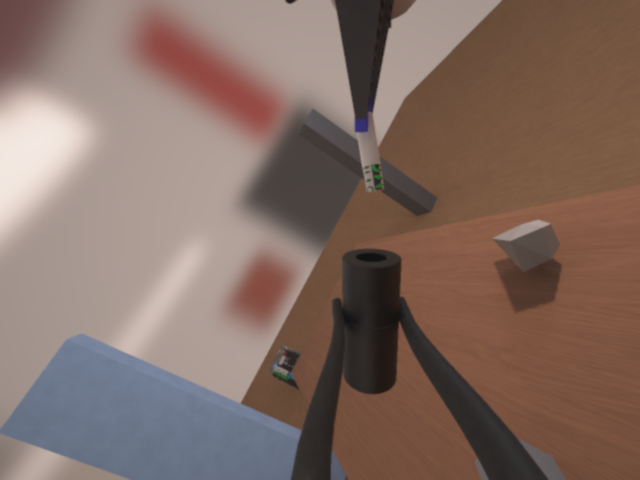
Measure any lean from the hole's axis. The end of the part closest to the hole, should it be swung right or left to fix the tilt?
It should be swung left.

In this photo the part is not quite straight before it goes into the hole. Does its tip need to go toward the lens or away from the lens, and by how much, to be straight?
Away from the lens, 8°

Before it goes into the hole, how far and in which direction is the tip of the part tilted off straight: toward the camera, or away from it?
8° toward the camera

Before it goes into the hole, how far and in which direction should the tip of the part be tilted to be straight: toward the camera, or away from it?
8° away from the camera

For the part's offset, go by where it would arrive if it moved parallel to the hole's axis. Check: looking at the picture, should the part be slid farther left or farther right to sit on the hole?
Farther left

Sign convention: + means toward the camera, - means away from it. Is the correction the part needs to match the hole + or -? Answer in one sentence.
The correction is +.
